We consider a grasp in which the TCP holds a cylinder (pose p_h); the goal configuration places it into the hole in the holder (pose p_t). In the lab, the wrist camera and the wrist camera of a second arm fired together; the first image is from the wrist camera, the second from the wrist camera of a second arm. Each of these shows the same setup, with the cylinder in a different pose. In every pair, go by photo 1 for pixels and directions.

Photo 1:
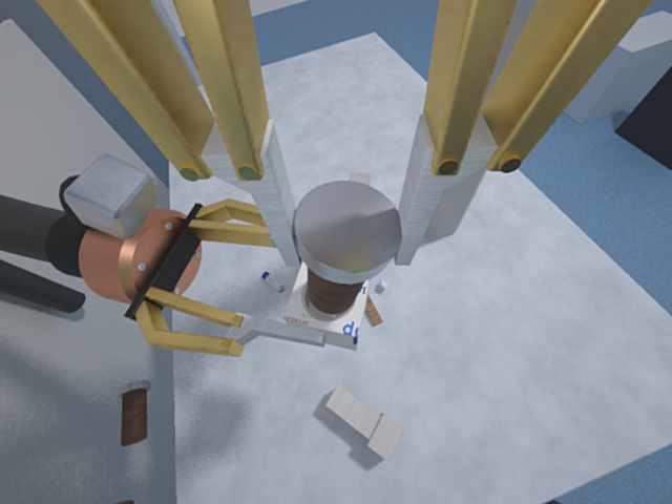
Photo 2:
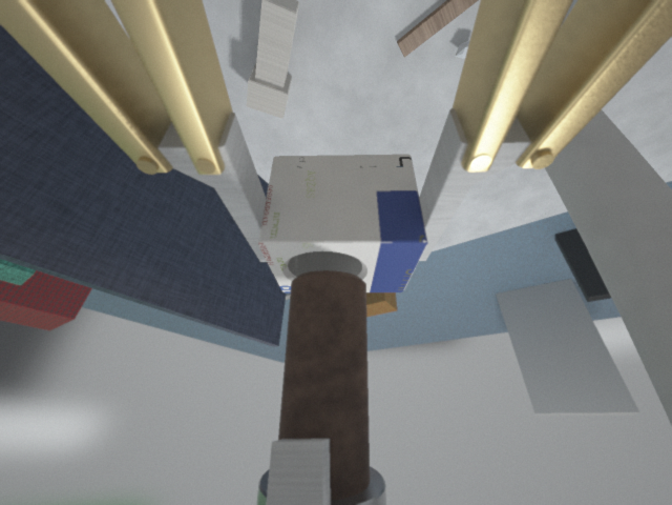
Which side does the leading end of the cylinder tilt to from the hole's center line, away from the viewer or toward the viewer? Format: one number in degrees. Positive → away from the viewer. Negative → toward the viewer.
5
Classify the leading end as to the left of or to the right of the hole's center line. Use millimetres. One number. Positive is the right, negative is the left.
2.3
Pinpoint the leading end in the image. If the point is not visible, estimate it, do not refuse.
(332, 290)

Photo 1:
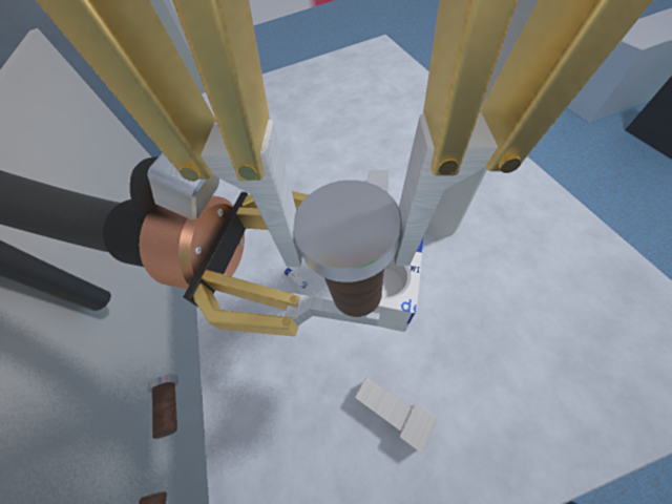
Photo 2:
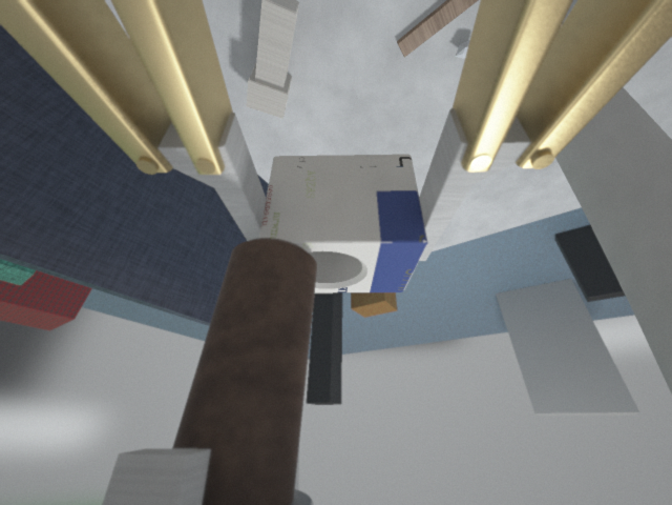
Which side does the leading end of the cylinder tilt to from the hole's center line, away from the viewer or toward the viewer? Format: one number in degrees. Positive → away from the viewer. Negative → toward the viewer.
2
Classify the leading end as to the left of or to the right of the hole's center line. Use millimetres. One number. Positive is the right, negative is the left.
-15.3
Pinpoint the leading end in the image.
(357, 293)
